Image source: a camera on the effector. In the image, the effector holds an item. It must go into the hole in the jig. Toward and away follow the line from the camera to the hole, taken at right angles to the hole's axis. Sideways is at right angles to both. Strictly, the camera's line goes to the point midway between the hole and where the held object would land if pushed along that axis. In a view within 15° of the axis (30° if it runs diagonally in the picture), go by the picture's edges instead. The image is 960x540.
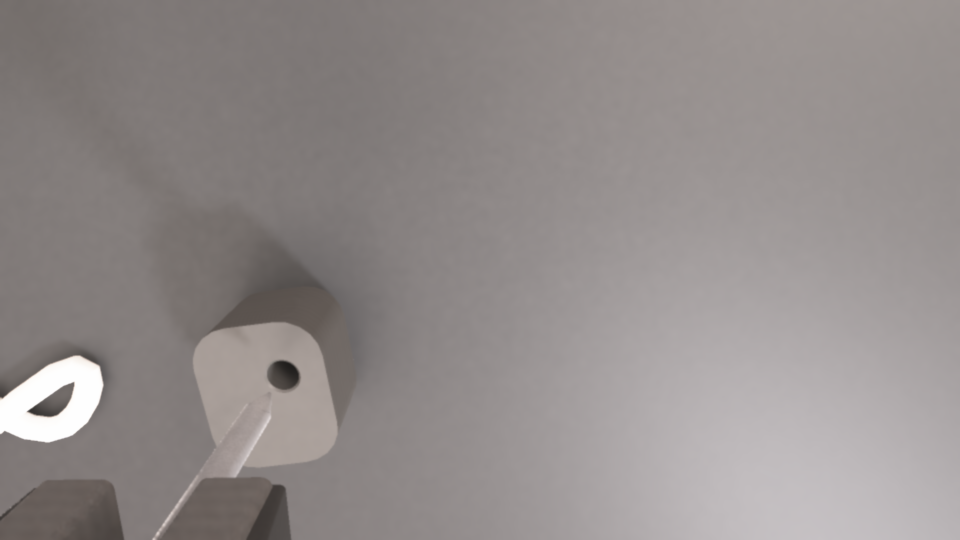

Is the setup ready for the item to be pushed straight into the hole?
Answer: Yes. It's lined up and straight, so push it straight in.
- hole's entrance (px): (282, 376)
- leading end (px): (269, 393)
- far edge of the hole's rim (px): (274, 388)
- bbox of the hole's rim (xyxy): [266, 361, 298, 390]
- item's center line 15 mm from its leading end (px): (245, 431)
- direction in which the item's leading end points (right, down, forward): [-0.01, -0.29, 0.96]
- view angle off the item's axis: 32 deg
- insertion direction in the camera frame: [-0.01, -0.29, 0.96]
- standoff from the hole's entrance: 9.0 mm
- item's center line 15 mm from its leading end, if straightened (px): (245, 431)
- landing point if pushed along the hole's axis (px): (282, 374)
